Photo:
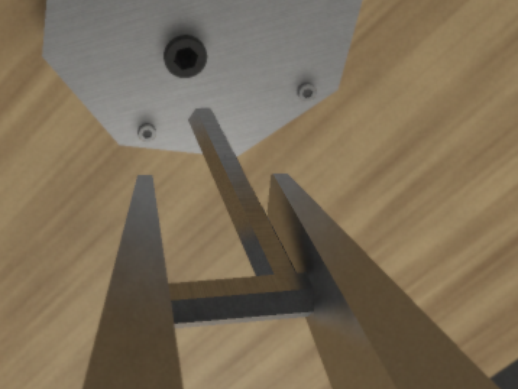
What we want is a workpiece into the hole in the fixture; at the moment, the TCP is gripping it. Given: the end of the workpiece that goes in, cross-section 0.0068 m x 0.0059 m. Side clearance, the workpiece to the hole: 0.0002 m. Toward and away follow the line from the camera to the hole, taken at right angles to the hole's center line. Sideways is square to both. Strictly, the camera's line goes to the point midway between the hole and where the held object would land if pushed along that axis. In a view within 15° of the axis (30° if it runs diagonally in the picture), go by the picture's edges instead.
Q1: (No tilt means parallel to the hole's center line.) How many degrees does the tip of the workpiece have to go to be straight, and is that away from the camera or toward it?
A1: 7°, away from the camera
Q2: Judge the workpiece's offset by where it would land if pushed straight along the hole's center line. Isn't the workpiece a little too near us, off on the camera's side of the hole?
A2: No
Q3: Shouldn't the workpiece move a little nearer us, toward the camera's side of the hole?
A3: Yes
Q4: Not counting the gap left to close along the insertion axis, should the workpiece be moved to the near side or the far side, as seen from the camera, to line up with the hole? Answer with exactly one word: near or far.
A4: near
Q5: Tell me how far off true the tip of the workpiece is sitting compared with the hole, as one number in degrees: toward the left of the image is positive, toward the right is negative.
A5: 4°
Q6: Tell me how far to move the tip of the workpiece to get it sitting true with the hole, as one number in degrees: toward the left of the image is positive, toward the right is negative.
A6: -4°
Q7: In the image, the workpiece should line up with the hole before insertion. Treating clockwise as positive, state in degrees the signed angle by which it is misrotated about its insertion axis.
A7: +15°
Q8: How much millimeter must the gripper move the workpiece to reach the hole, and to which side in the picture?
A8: 1.2 mm to the right
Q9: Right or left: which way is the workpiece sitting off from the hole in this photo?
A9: left
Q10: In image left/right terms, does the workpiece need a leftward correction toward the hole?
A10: No
